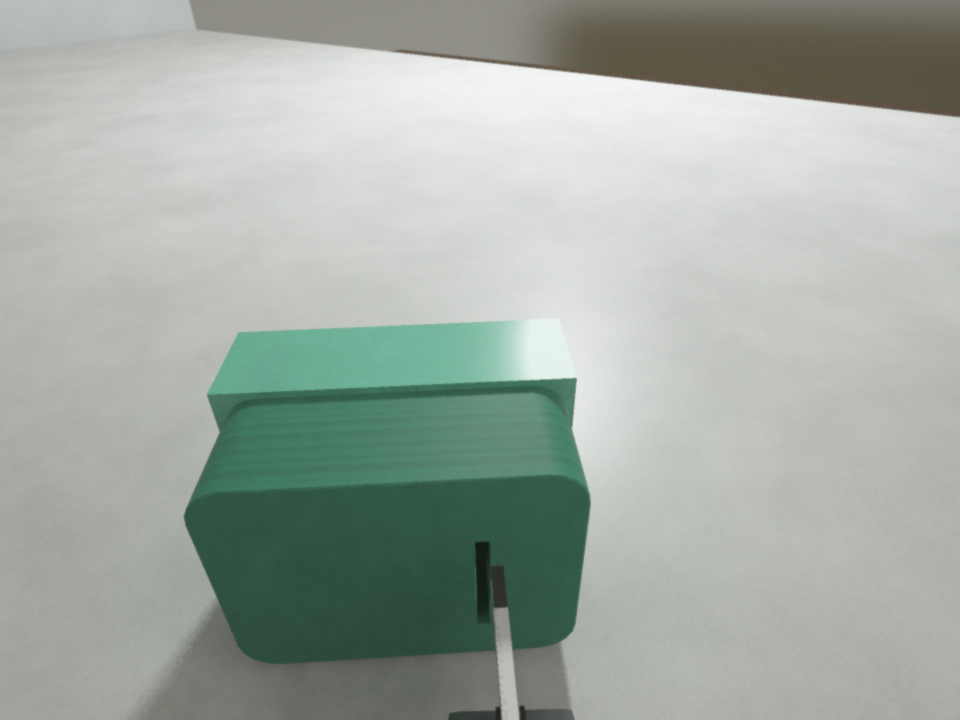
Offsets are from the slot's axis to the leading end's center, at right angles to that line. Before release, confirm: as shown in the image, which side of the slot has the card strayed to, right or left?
Right
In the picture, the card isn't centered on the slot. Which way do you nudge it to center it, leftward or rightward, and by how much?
Leftward, 2.5 mm
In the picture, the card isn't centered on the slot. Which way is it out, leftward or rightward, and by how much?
Rightward, 2.5 mm
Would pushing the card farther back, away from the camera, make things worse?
No
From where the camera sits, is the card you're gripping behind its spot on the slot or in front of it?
In front
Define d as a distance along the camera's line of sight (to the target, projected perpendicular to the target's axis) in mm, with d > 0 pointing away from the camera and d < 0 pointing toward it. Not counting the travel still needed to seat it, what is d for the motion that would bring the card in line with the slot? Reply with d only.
2.0
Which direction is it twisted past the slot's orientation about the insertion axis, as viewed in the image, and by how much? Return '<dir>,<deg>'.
counterclockwise,2
